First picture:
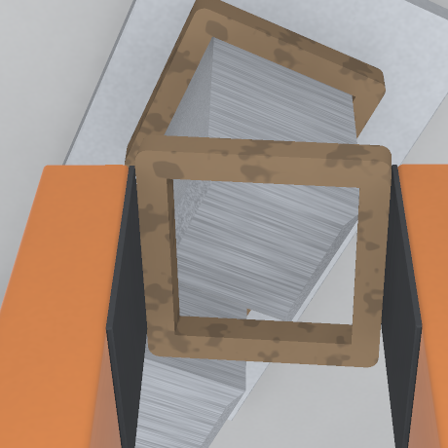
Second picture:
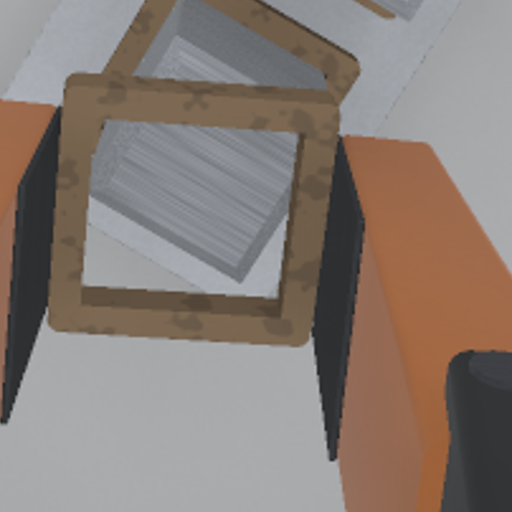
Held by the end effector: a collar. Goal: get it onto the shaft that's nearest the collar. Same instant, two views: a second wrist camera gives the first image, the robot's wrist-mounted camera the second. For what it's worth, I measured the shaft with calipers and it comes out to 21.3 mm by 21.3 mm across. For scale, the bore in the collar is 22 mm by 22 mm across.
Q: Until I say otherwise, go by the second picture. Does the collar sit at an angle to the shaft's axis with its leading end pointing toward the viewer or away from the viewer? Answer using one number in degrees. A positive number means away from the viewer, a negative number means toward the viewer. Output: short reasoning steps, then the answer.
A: Leading end at (188, 203)
10 mm back along its center line: (193, 247)
If it were straight, that would be at (185, 235)
The difference has a component of 11.8 px away from the viewer
At about 9.29 px/mm, that's 11.8 / 9.29 = 1.3 mm
Its tail end leans asin(1.3 / 10) = 7° that way, so its leading end points toward the viewer
Final answer: -7
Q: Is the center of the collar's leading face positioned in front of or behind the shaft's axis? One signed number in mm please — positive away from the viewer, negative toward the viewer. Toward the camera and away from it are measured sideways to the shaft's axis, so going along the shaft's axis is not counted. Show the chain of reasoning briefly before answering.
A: The second picture: leading end at (188, 203), shaft at (208, 166)
The first picture: leading end at (265, 246), shaft at (251, 251)
Let g be the gap along the axis, d the offset away from the second picture's camera, and s the offset to the right in the second picture
s ≈ -1.9 mm
In the second picture it looks 4.1 mm out along the axis: 0.3 g + 0.95 d + 0.02 s = 4.1
In the first picture it looks -0.6 mm out along the axis: 0.63 g - 0.78 d + 0.03 s = -0.6
Solving: g = 3.3 mm, d = 3.3 mm
Final answer: 3.3
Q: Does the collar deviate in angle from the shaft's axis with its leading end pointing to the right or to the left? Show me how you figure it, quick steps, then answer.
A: Leading end at (188, 203)
10 mm back along its center line: (193, 247)
If it were straight, that would be at (185, 235)
The difference has a component of 8.9 px to the right
At about 9.77 px/mm, that's 8.9 / 9.77 = 0.9 mm
Its tail end leans asin(0.9 / 10) = 5° that way, so its leading end points to the left
Final answer: Left
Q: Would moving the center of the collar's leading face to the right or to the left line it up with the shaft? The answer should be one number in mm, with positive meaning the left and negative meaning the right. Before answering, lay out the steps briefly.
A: Leading end at (188, 203), shaft at (208, 166)
Gap along the axis ≈ 3.2 mm
Pushed straight on, it lands at (189, 193)
Its miss has a component of 16.7 px to the left
Scale that way ≈ 8.95 px/mm
Offset = 16.7 / 8.95 = 1.9 mm
Final answer: -1.9
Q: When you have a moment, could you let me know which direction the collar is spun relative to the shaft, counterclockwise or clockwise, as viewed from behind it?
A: Counterclockwise
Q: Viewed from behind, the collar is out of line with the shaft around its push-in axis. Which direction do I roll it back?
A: Clockwise
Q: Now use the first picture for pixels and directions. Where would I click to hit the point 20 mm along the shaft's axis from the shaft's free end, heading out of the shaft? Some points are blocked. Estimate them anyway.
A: (250, 363)
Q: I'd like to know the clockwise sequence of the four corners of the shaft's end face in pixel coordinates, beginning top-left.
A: (215, 176), (344, 225), (283, 318), (161, 276)
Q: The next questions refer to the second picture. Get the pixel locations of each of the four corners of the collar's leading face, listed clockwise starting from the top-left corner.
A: (65, 70), (336, 89), (304, 326), (48, 310)
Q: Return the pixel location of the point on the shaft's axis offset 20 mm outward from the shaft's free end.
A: (204, 229)
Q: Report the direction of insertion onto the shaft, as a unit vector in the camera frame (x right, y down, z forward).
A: [0.06, -0.17, 0.98]
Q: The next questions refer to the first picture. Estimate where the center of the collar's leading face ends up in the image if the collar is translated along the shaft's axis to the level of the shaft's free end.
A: (265, 230)
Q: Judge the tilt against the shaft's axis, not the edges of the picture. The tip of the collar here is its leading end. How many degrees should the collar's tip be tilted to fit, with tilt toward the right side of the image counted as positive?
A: -5°
